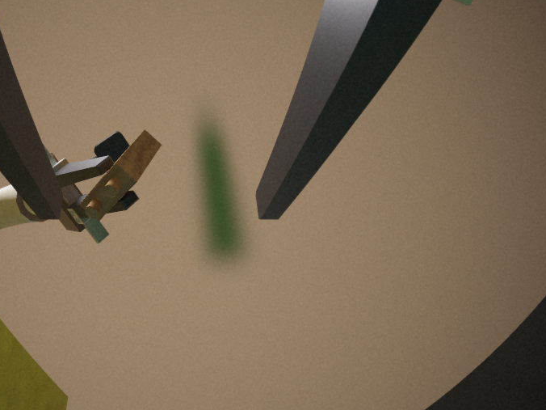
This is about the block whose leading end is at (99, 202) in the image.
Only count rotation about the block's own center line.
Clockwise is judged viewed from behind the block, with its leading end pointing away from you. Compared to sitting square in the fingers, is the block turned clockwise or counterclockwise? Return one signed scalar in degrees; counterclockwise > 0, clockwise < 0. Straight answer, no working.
-16
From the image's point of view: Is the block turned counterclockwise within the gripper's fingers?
Yes
